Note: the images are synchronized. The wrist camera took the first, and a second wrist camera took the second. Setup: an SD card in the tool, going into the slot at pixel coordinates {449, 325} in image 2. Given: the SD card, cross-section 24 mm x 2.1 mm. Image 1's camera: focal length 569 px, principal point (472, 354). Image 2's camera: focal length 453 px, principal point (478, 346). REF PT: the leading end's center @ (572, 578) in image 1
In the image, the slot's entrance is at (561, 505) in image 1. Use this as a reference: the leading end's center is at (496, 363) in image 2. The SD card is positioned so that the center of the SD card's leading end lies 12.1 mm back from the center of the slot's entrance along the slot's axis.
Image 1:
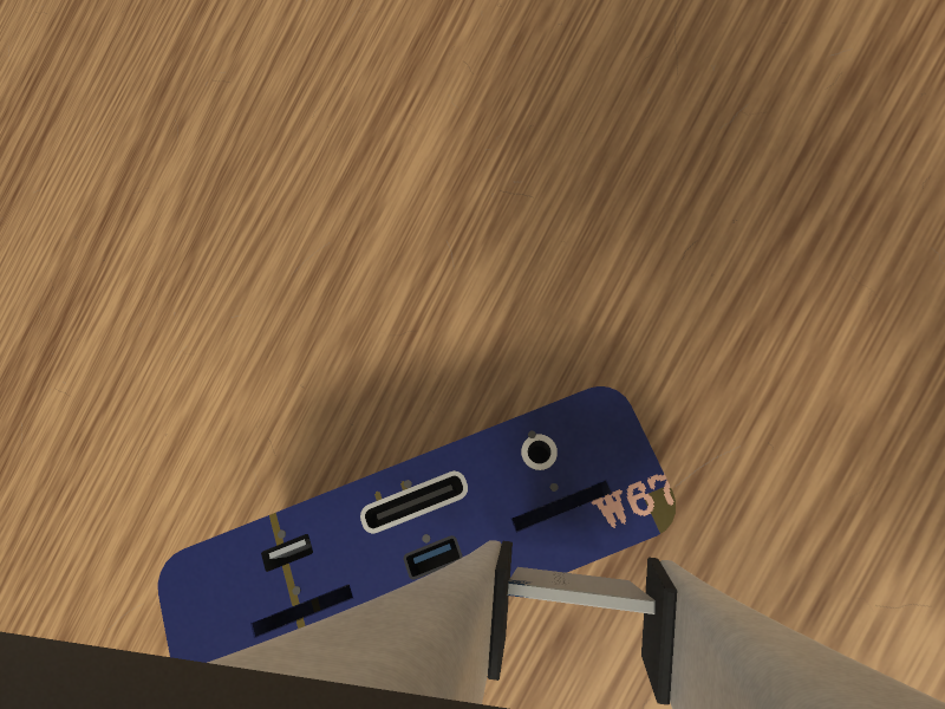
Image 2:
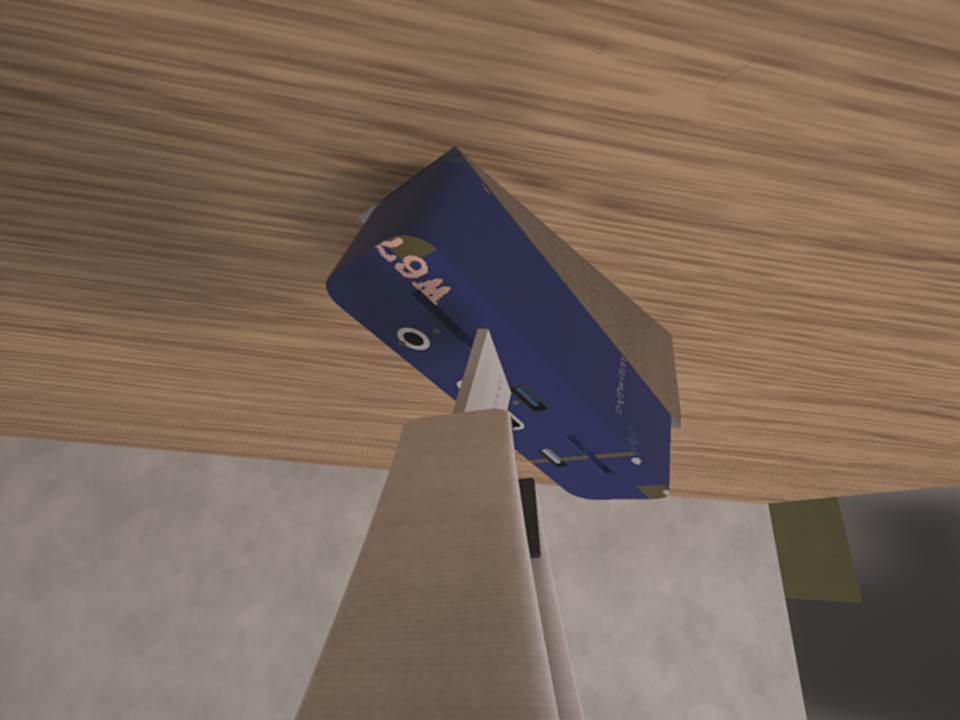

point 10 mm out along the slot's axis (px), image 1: (564, 503)
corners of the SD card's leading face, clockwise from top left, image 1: (517, 566), (628, 580), (628, 590), (516, 576)
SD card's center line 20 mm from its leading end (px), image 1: (576, 589)
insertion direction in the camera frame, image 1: [0.08, 0.29, 0.95]
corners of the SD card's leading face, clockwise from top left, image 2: (478, 328), (488, 328), (511, 392), (502, 391)
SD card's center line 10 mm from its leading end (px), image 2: (485, 403)
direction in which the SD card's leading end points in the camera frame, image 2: [0.24, -0.80, 0.55]
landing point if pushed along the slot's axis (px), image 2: (508, 321)
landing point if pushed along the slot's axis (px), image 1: (567, 574)

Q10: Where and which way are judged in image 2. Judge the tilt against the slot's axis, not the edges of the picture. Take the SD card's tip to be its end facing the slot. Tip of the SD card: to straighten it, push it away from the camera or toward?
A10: Away

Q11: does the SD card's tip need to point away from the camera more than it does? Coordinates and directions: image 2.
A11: yes

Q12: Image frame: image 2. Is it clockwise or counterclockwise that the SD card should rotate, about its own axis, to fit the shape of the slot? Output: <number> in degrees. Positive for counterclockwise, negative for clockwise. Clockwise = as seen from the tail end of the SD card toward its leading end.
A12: 27.0

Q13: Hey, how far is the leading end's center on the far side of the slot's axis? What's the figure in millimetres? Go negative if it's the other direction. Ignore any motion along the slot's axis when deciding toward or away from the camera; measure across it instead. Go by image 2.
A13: -9.1

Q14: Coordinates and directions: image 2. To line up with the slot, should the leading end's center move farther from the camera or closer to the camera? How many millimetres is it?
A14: 9.1 mm farther
